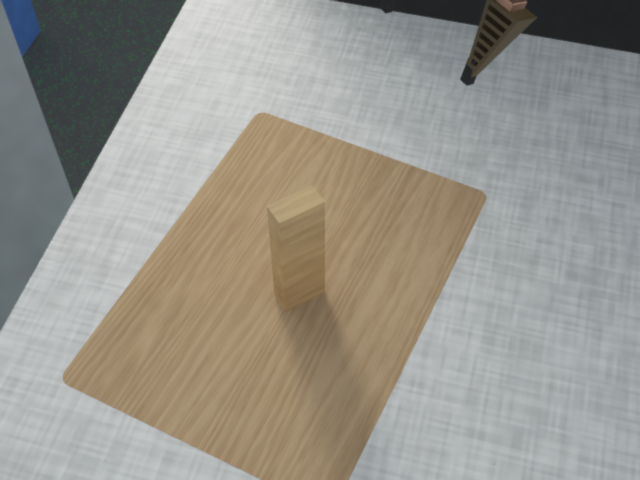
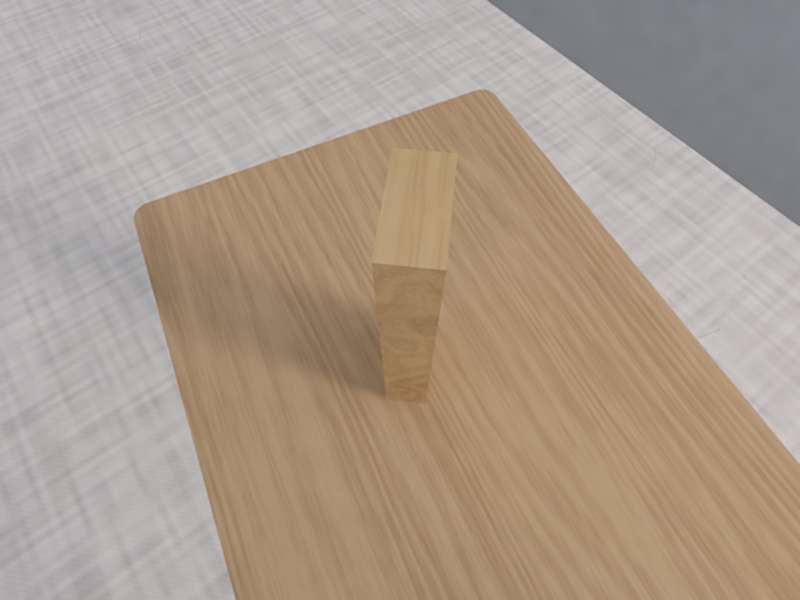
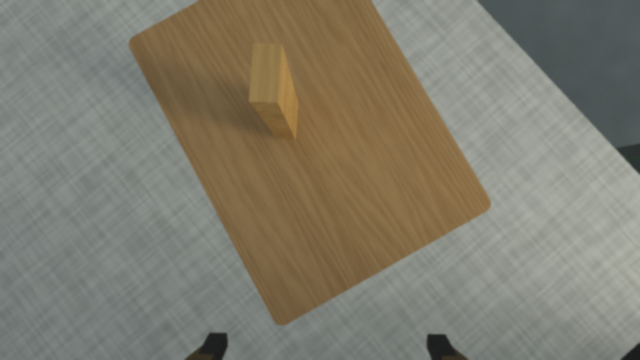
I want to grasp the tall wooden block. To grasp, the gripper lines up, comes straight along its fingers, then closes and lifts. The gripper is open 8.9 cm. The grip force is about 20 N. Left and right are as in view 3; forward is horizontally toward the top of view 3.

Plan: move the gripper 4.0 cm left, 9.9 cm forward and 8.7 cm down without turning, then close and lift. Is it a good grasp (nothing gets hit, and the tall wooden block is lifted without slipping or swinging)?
No

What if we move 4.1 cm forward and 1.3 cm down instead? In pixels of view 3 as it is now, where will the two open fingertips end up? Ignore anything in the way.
(237, 244) and (416, 245)

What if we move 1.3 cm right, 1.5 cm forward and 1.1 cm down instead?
(260, 299) and (444, 300)
